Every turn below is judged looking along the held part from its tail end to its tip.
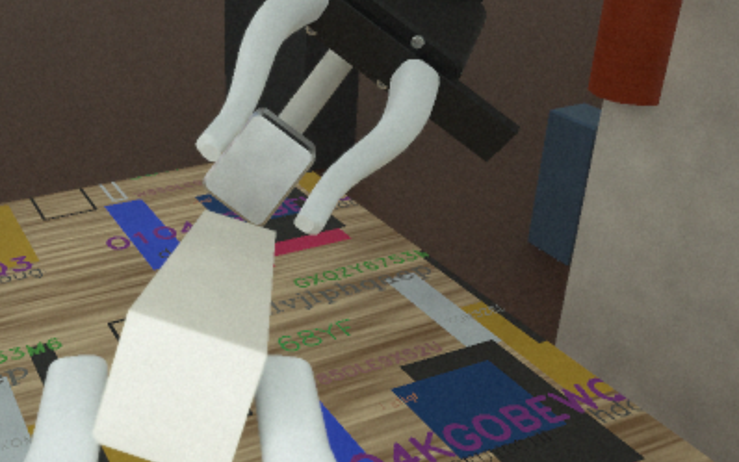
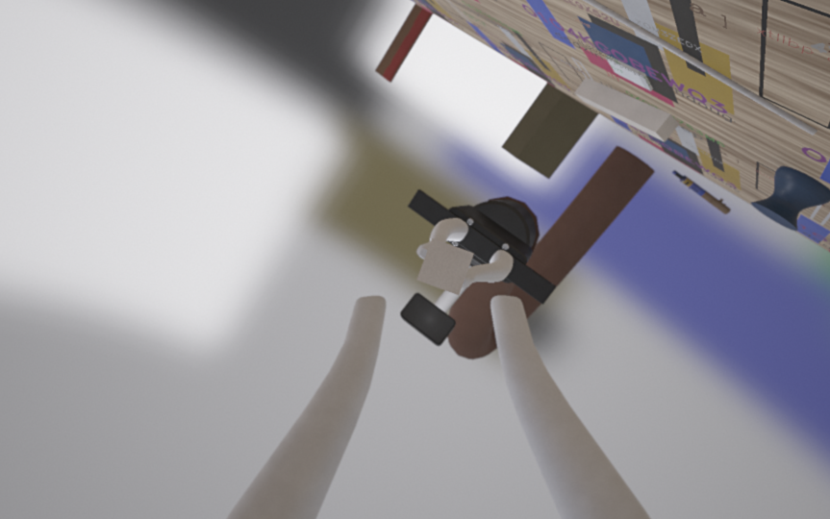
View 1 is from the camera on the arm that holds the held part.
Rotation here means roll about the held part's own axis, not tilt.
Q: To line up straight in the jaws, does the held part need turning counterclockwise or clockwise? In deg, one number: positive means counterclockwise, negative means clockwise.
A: 17
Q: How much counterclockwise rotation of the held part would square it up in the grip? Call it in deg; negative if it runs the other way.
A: 17
